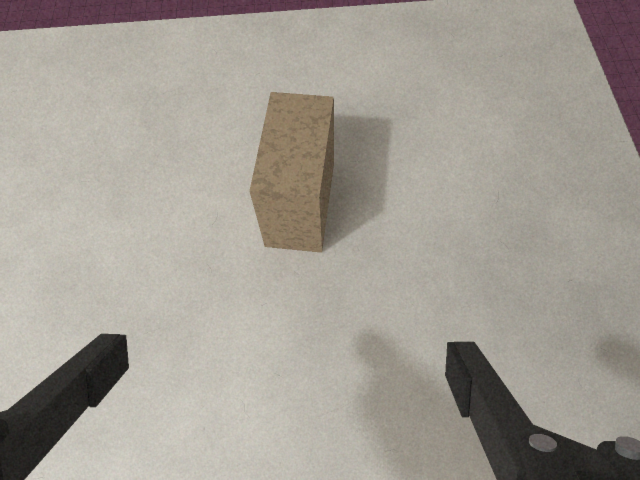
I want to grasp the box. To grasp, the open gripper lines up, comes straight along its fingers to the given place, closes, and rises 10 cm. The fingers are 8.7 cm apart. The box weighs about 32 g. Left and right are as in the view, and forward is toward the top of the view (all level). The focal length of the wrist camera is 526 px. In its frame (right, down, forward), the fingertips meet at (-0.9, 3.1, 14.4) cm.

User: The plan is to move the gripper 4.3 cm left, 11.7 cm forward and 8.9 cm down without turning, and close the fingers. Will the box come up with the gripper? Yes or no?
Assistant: No

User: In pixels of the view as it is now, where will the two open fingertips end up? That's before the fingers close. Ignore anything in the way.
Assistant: (142, 177) and (306, 179)

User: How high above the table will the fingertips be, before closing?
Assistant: 4.3 cm
